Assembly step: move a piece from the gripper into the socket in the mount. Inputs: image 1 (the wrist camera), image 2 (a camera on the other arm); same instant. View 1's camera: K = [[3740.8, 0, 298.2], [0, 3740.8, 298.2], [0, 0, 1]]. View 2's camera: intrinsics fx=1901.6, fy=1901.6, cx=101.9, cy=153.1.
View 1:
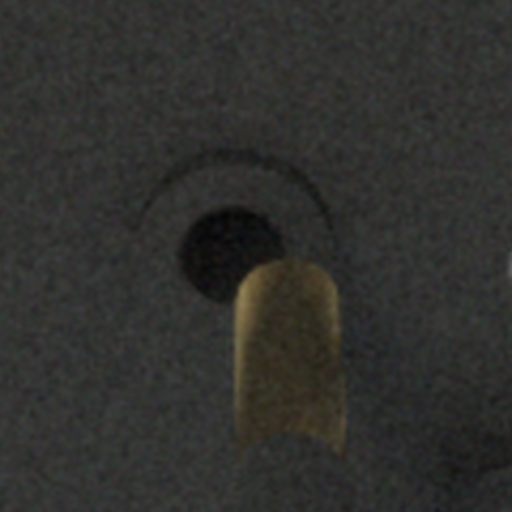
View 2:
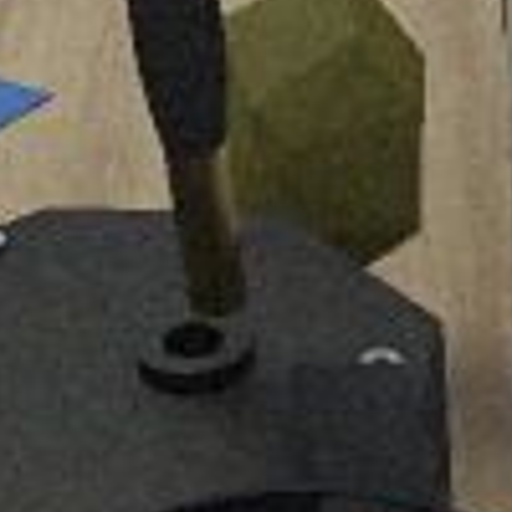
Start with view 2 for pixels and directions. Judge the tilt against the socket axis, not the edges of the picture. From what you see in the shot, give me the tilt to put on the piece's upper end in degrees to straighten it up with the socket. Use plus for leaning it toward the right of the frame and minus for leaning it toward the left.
2°

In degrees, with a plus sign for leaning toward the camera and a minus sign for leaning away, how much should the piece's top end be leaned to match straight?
-9°

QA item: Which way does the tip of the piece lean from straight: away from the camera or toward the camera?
The tip leans 9° away from the camera.

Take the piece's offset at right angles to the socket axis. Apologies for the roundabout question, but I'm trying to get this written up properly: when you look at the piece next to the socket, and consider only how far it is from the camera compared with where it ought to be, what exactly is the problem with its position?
It's too close to the camera

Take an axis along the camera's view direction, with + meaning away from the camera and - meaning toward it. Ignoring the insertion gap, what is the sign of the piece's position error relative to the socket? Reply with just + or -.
-
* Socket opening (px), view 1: [234, 258]
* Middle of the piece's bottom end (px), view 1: [288, 301]
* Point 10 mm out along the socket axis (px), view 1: [231, 314]
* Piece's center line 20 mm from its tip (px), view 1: [291, 476]
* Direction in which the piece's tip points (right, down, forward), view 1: [-0.01, -0.49, 0.87]
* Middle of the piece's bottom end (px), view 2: [218, 298]
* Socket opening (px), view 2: [193, 339]
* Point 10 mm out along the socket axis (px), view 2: [183, 257]
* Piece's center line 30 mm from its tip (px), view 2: [181, 56]
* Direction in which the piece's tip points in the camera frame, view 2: [0.15, 0.80, 0.59]
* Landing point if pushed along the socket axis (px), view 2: [223, 344]
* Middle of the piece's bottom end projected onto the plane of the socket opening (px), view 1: [288, 270]
